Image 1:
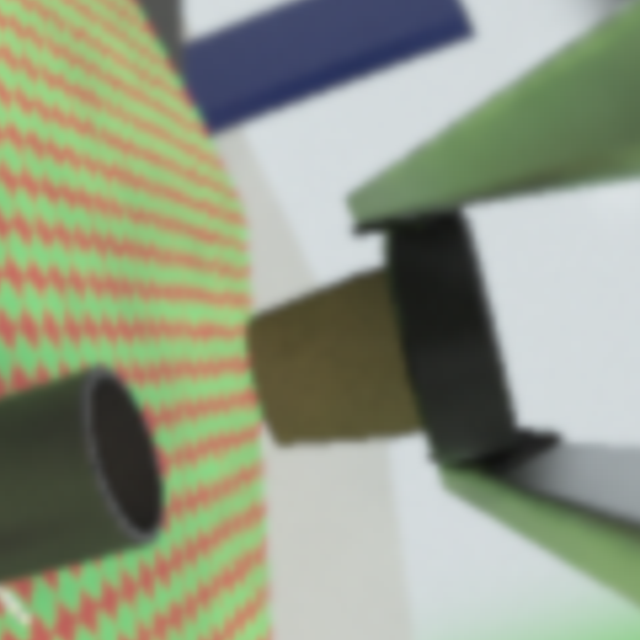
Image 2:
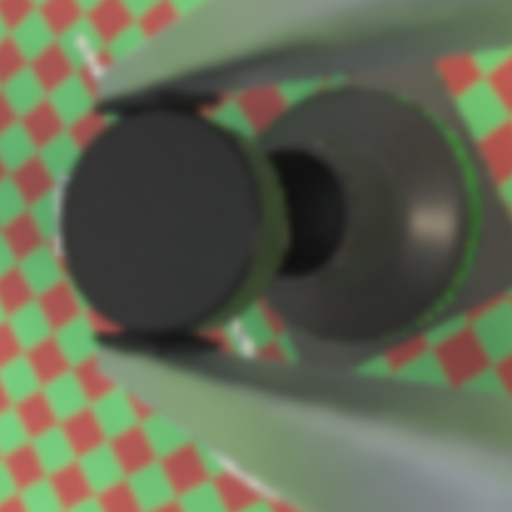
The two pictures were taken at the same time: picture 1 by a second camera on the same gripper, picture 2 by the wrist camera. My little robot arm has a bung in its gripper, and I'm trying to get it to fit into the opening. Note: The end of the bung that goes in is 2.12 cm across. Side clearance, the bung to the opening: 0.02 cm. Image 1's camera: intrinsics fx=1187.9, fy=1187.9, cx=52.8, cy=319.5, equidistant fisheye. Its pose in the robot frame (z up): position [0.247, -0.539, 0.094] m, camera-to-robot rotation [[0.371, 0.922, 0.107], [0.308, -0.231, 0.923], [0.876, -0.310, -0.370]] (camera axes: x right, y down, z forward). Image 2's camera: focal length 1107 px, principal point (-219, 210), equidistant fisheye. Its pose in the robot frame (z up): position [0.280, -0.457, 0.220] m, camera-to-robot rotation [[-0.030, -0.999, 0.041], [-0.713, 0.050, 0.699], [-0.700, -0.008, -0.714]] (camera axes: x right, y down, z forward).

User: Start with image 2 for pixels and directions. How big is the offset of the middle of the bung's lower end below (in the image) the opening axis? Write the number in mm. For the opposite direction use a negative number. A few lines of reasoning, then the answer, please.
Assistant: Leading end at (235, 235), opening at (286, 213)
Gap along the axis ≈ 20.4 mm
Pushed straight in, it lands at (277, 234)
Its miss has a component of 20.7 px down in the image
Scale that way ≈ 6.08 px/mm
Offset = 20.7 / 6.08 = 3.4 mm
Final answer: 3.4
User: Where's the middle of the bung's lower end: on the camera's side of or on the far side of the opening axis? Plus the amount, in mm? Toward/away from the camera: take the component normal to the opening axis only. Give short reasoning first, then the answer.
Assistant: Image 2: leading end at (235, 235), opening at (286, 213)
Image 1: leading end at (266, 381), opening at (127, 454)
Let g be the gap along the axis, d the offset away from image 2's camera, and s the offset downward in image 2
s ≈ 3.4 mm
In image 2 it looks 7.8 mm out along the axis: 0.31 g + 0.95 d - 0.03 s = 7.8
In image 1 it looks 19.4 mm out along the axis: 0.94 g + 0.34 d - 0.07 s = 19.4
Solving: g = 20.3 mm, d = 1.7 mm
Final answer: 1.7 mm to the far side
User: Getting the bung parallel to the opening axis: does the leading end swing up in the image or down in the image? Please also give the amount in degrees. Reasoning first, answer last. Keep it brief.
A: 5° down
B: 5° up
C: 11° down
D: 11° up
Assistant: Leading end at (235, 235)
20 mm back along its center line: (183, 225)
If it were straight, that would be at (183, 237)
The difference has a component of 12.2 px up in the image
At about 7.47 px/mm, that's 12.2 / 7.47 = 1.6 mm
Its back end leans asin(1.6 / 20) = 5° that way, so its leading end points down in the image
Final answer: B
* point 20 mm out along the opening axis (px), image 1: (270, 410)
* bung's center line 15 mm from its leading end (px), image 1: (381, 354)
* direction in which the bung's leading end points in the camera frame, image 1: [-0.90, 0.23, 0.36]
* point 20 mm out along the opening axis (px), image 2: (246, 213)
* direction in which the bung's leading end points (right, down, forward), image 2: [0.70, 0.09, 0.71]
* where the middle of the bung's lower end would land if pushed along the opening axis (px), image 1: (122, 426)
